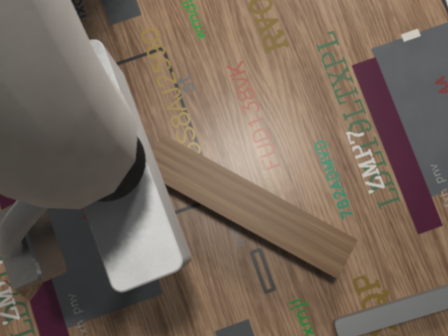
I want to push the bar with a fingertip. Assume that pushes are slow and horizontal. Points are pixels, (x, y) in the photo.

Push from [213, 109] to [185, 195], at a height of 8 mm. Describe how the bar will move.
It slides, and turns counterclockwise by about 20° (seen from above).
